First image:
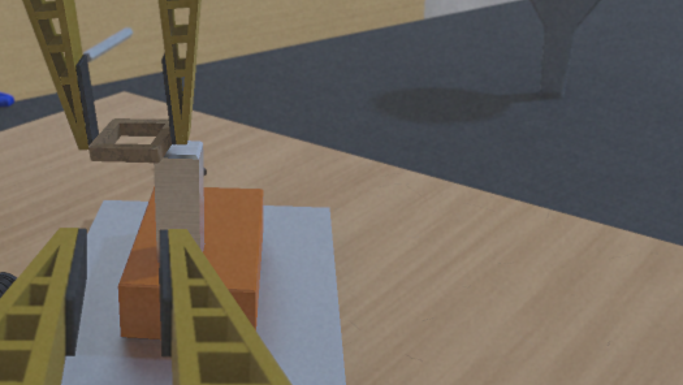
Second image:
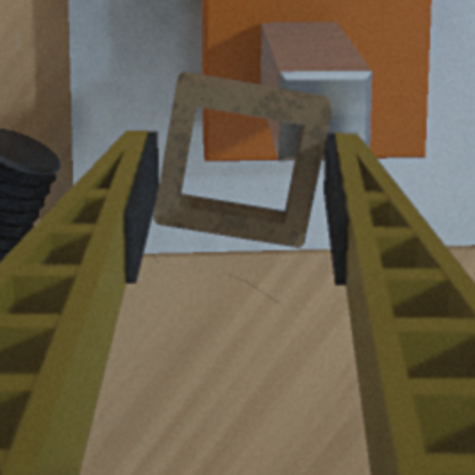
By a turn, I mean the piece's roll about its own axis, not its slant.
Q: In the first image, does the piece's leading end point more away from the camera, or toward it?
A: away

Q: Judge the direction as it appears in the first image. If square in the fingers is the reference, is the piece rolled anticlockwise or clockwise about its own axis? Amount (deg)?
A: 9.6° clockwise

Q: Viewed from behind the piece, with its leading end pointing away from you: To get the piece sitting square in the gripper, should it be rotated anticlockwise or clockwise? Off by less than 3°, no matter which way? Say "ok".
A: anticlockwise
